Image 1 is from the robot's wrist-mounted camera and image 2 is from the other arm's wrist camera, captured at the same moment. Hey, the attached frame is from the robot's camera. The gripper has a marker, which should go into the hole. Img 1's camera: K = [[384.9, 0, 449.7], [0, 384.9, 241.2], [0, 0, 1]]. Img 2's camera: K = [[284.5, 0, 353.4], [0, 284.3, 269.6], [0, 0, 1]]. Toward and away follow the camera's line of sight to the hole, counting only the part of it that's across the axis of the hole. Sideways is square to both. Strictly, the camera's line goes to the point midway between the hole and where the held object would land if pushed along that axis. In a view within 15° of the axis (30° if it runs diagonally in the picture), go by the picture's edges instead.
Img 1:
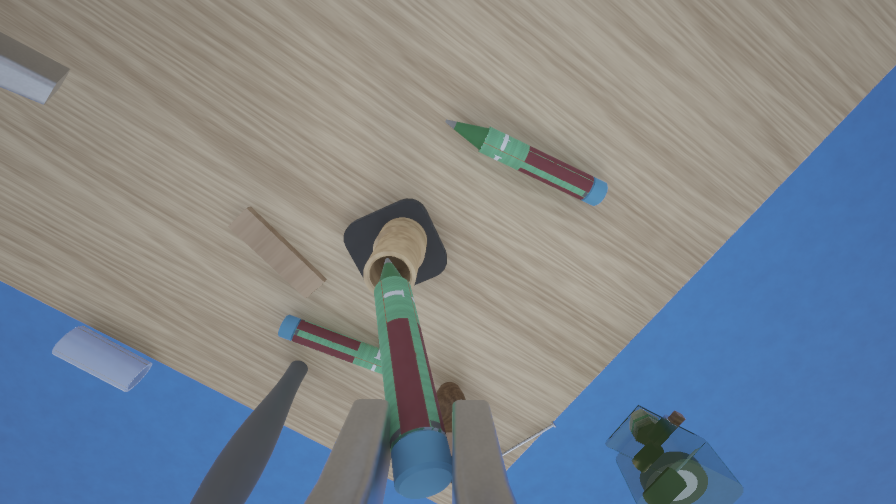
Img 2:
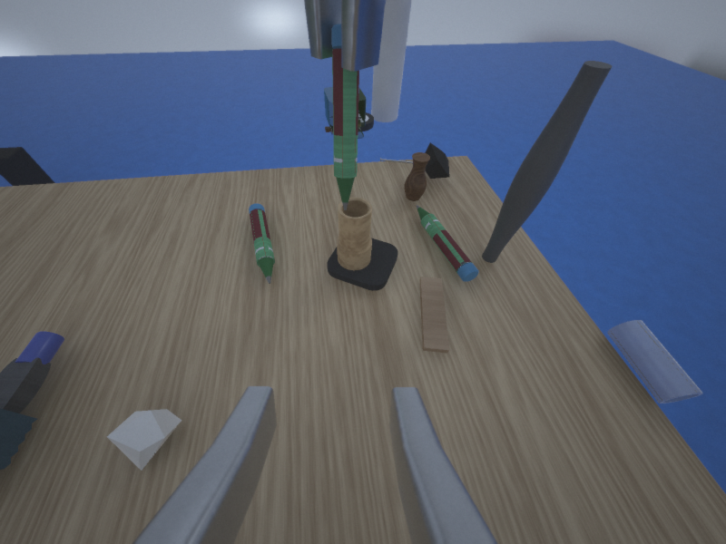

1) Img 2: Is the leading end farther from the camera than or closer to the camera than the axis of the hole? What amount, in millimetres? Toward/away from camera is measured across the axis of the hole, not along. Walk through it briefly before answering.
Img 2: leading end at [345, 209], hole at [354, 207]
Img 1: leading end at [387, 259], hole at [389, 276]
Let g be the gap along the axis, d the offset away from img 2's camera, and s the offset to the right in img 2
s ≈ -6.8 mm
In img 2 it looks -1.7 mm out along the axis: 0.79 g + 0.62 d + 0.01 s = -1.7
In img 1 it looks -3.6 mm across the axis (right is positive): 0.94 d - 0.35 s = -3.6
Solving: g = 2.9 mm, d = -6.4 mm
=> closer, 6.4 mm

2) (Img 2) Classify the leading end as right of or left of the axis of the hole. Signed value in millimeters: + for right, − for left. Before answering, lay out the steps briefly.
Leading end at [345, 209], hole at [354, 207]
Gap along the axis ≈ 2.9 mm
Pushed straight in, it lands at [345, 213]
Its miss has a component of 9.7 px left
Scale that way ≈ 1.44 px/mm
Offset = 9.7 / 1.44 = 6.7 mm
=> -6.7

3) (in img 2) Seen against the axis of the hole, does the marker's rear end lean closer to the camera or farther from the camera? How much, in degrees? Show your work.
If it were straight, the marker would be seen about 51° from end-on
It's seen about 70° from end-on
Its rear end leans 70 - 51 = 19° farther from the camera, so its leading end points closer to the camera
=> farther, 19°

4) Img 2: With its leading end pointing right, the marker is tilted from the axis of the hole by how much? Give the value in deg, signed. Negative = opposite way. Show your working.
Leading end at [345, 209]
50 mm back along its center line: [345, 128]
If it were straight, that would be at [343, 136]
The difference has a component of 1.2 px right
At about 1.77 px/mm, that's 1.2 / 1.77 = 0.7 mm
Its rear end leans asin(0.7 / 50) = 1° that way, so its leading end points left
=> -1
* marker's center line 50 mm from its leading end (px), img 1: [401, 341]
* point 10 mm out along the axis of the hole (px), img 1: [386, 285]
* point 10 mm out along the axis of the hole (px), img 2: [355, 195]
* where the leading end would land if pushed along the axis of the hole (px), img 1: [388, 256]

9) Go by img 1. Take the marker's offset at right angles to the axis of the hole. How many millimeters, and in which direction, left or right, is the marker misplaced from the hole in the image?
3.8 mm, left

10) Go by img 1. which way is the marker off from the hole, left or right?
left
